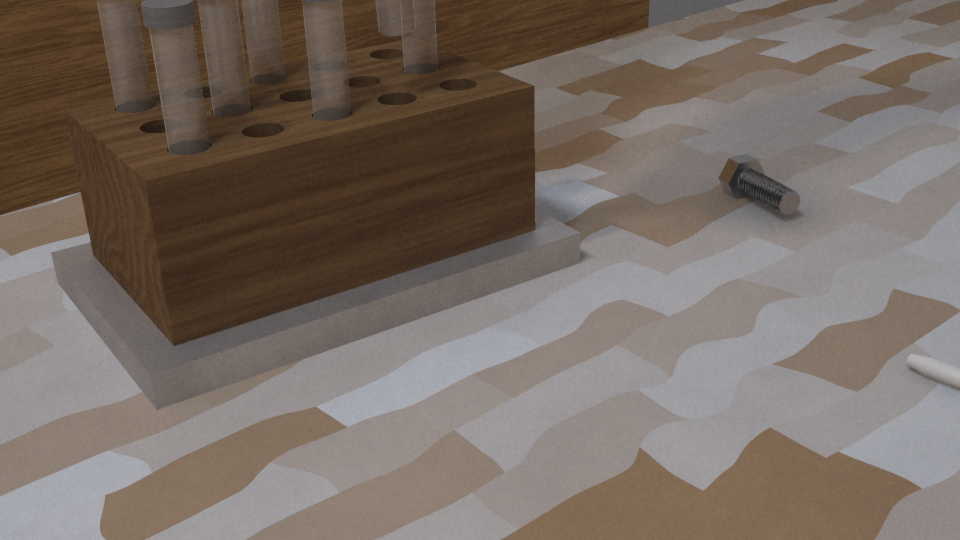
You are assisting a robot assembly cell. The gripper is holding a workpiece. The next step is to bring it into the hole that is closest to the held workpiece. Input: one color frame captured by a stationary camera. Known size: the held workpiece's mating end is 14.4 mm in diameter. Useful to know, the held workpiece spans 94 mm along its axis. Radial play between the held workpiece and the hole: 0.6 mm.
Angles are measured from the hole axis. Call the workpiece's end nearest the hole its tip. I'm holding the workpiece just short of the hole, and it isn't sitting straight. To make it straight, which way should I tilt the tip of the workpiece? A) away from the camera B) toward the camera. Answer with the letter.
B
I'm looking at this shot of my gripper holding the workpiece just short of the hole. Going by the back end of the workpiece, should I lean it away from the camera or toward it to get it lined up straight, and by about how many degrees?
Away from the camera, 5.5°
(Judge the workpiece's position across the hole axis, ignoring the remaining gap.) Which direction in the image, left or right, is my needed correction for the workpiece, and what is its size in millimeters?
Left, 1.9 mm
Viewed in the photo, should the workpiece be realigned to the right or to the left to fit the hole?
Left
